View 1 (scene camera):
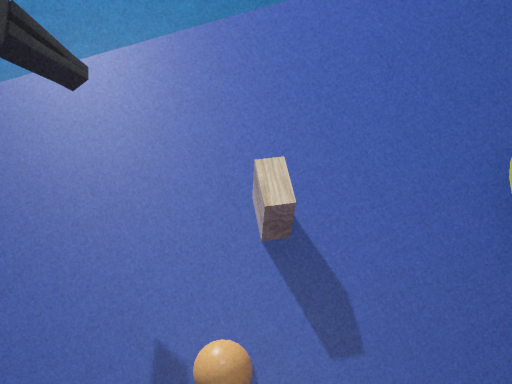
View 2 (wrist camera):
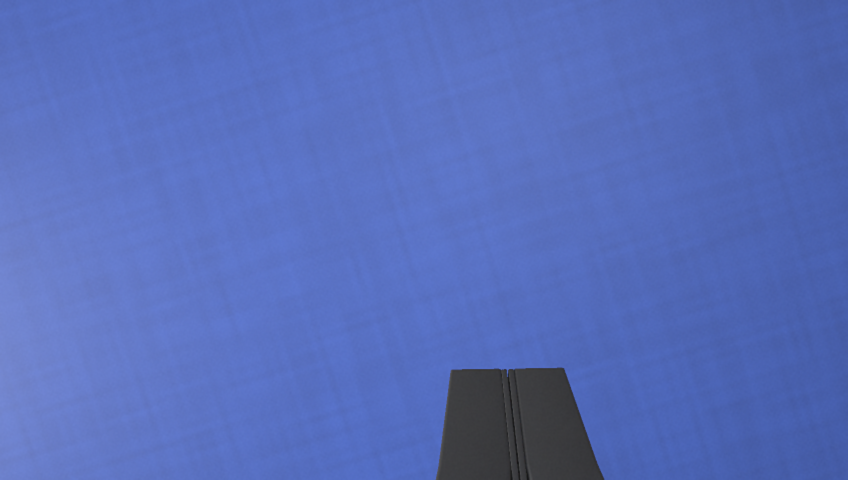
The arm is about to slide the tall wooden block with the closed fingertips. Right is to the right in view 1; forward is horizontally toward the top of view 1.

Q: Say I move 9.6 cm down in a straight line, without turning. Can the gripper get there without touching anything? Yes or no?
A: Yes
